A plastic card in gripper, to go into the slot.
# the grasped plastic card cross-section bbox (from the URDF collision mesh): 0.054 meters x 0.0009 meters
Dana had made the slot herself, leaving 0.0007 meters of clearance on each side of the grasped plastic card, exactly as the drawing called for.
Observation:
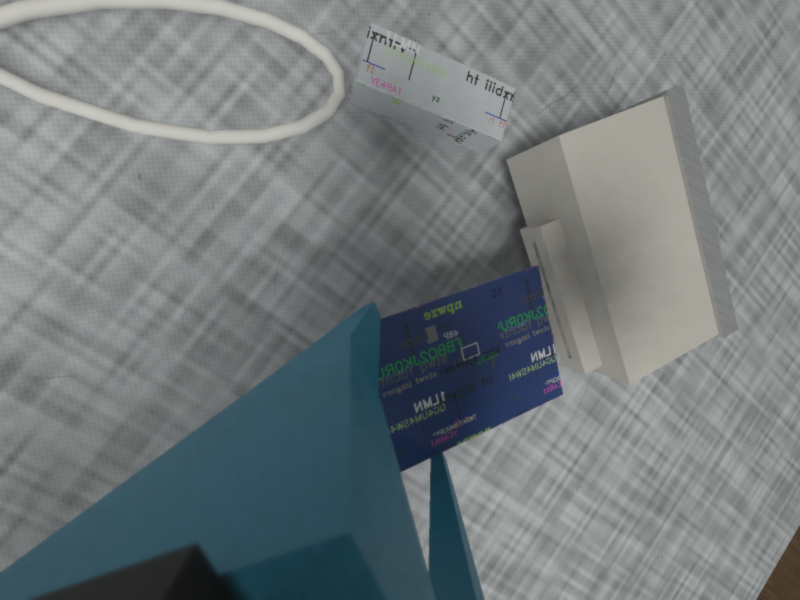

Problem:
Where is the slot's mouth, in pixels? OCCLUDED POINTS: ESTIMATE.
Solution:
(552, 301)
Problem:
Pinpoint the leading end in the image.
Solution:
(550, 331)
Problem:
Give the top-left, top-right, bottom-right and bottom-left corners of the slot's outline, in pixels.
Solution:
(532, 241), (535, 241), (571, 358), (568, 357)
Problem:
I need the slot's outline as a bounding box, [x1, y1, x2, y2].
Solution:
[532, 241, 571, 358]
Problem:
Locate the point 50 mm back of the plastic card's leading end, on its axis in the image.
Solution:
(438, 377)
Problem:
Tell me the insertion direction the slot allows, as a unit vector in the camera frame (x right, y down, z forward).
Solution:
[0.90, -0.39, 0.21]
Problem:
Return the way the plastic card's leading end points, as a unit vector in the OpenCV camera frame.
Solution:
[0.91, -0.30, 0.29]
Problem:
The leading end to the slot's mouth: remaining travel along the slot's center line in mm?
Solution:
14.6 mm
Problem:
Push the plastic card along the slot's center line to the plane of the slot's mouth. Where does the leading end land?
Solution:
(580, 316)
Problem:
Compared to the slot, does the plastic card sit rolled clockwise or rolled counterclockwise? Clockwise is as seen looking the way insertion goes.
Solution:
Clockwise
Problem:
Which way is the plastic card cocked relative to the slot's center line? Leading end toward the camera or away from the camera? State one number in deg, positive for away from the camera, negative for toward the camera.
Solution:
6.2
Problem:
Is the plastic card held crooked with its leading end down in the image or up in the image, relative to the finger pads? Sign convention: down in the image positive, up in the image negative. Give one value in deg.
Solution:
8.9
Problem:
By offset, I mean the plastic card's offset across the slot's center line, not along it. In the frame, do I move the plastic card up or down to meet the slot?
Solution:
up
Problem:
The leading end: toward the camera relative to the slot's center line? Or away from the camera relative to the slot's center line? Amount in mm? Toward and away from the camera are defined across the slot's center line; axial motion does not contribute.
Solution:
Toward, 11.9 mm
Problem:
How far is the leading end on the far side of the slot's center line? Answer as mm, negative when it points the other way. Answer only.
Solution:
-11.9
